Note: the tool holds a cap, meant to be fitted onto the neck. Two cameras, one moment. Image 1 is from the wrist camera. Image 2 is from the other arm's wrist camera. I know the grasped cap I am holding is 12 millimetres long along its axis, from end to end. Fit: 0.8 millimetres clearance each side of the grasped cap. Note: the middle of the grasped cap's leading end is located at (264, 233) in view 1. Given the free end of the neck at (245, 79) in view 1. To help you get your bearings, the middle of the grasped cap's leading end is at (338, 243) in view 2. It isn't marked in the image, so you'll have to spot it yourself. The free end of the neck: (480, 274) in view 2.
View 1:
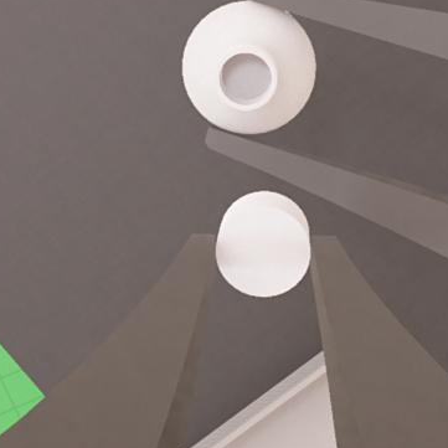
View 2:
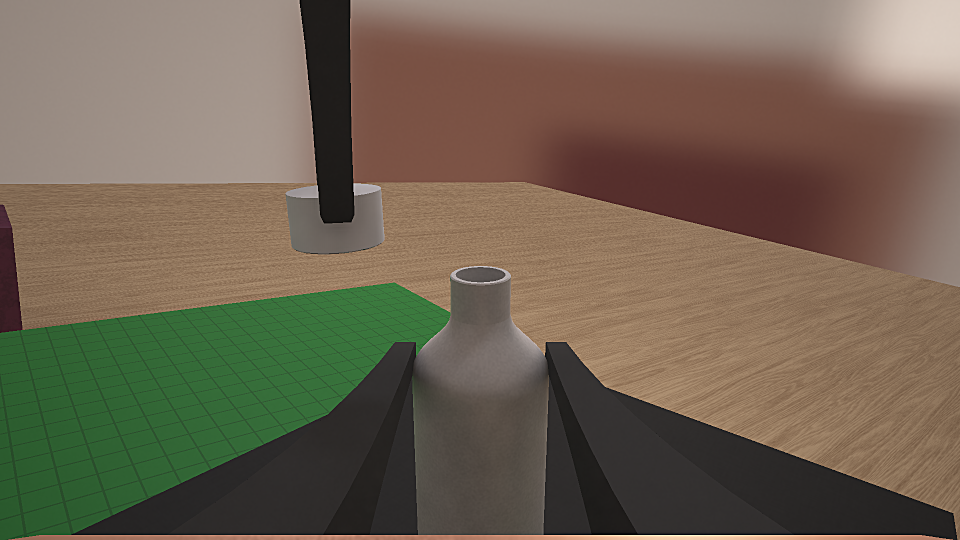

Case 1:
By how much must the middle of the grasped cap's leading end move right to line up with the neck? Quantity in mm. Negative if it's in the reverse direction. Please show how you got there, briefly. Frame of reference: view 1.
Leading end at (264, 233), neck at (245, 79)
Gap along the axis ≈ 11.5 mm
Pushed straight on, it lands at (265, 218)
Its miss has a component of 19.5 px right
Scale that way ≈ 4.27 px/mm
Offset = 19.5 / 4.27 = 4.6 mm
Final answer: -4.6

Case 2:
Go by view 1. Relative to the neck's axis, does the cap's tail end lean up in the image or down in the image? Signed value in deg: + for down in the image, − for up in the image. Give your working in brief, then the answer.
Leading end at (264, 233)
10 mm back along its center line: (263, 249)
If it were straight, that would be at (264, 248)
The difference has a component of 0.9 px down in the image
At about 4.55 px/mm, that's 0.9 / 4.55 = 0.2 mm
Its tail end leans asin(0.2 / 10) = 1° that way, so its leading end points up in the image
Final answer: 1

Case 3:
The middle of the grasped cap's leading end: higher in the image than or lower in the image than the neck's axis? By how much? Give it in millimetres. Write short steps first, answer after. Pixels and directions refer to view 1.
Leading end at (264, 233), neck at (245, 79)
Gap along the axis ≈ 11.5 mm
Pushed straight on, it lands at (265, 218)
Its miss has a component of 139.8 px down in the image
Scale that way ≈ 4.18 px/mm
Offset = 139.8 / 4.18 = 33.4 mm
Final answer: lower, 33.4 mm

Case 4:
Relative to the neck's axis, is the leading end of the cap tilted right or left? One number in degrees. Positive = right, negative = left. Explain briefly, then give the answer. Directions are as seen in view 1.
Leading end at (264, 233)
10 mm back along its center line: (263, 249)
If it were straight, that would be at (264, 248)
The difference has a component of 1.0 px left
At about 4.76 px/mm, that's 1.0 / 4.76 = 0.2 mm
Its tail end leans asin(0.2 / 10) = 1° that way, so its leading end points right
Final answer: 1

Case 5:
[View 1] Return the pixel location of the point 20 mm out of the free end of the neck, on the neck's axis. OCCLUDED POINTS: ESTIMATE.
(241, 89)

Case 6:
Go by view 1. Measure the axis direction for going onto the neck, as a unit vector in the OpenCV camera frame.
[0.01, -0.19, 0.98]

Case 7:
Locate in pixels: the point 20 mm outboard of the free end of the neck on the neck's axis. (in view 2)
(480, 193)

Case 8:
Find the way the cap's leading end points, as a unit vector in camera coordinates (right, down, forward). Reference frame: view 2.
[0.02, 0.96, 0.28]

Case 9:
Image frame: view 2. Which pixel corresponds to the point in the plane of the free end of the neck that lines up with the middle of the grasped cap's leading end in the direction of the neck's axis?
(342, 293)

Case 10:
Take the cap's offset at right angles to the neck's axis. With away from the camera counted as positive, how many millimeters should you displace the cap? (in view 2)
10.1 mm

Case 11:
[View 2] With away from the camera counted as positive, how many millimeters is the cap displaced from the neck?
-10.1 mm

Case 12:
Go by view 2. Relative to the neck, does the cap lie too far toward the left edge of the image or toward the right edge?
It lies too far toward the left edge.
